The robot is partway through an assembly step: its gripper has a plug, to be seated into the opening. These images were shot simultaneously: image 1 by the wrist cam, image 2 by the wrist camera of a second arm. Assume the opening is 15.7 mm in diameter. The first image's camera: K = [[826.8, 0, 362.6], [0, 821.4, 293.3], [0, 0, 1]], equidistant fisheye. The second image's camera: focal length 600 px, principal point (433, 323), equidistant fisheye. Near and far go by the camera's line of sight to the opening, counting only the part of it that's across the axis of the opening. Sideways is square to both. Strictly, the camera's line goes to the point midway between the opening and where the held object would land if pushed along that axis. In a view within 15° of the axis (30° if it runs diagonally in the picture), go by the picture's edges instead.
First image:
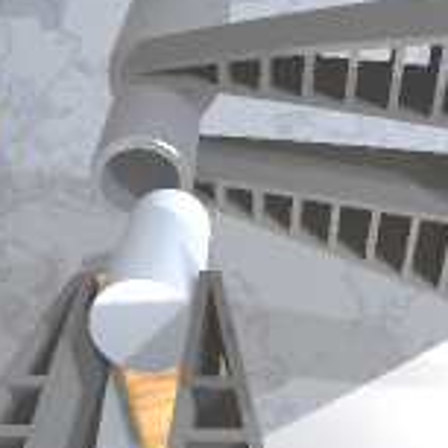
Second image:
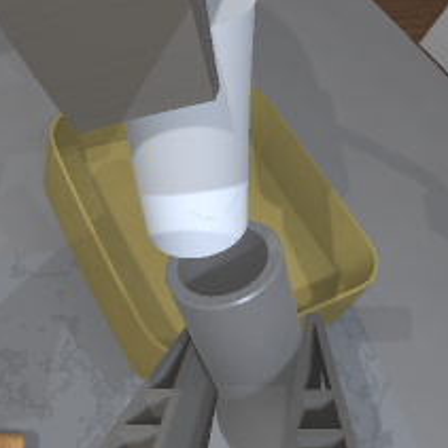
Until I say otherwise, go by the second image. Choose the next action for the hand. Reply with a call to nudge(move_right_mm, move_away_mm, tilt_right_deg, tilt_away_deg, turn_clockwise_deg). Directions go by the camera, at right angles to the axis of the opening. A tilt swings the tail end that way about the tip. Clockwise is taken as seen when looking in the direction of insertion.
nudge(1.8, 6.9, -9, 2, 0)
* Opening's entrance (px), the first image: (140, 183)
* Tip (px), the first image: (169, 225)
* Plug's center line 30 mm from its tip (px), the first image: (145, 320)
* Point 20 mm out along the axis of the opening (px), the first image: (127, 247)
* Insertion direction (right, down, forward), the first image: [-0.10, -0.65, 0.75]
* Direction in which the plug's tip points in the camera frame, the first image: [-0.08, -0.53, 0.85]
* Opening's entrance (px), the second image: (222, 259)
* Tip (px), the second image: (197, 221)
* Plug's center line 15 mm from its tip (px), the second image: (188, 131)
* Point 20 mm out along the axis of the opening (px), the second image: (192, 164)
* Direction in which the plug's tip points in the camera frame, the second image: [-0.18, 0.62, 0.76]
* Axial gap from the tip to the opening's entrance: 15.2 mm
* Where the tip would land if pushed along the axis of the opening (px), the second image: (222, 292)
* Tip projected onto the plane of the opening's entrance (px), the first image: (176, 178)
